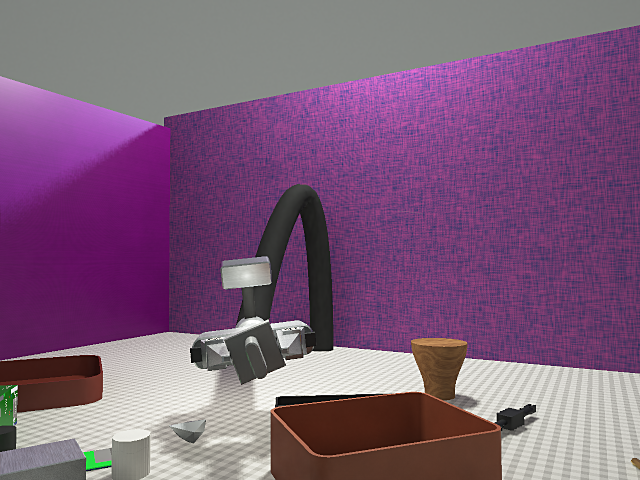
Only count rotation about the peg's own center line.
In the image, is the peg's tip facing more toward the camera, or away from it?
toward
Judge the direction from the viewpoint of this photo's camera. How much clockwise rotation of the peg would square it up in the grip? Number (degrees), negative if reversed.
+15
